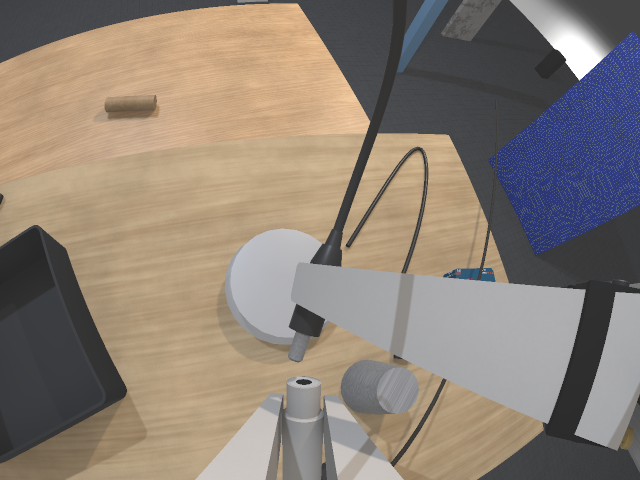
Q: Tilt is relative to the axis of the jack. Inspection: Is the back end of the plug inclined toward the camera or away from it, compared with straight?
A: The back end is inclined 3.4° away from the camera.
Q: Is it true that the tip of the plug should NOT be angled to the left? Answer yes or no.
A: yes
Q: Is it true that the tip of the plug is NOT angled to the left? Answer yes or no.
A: no
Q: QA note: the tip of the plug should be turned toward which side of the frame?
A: Right
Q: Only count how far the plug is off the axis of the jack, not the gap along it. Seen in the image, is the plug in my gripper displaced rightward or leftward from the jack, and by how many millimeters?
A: Leftward, 4 mm
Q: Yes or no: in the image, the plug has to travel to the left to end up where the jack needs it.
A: No
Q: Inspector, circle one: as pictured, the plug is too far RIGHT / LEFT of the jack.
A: Left
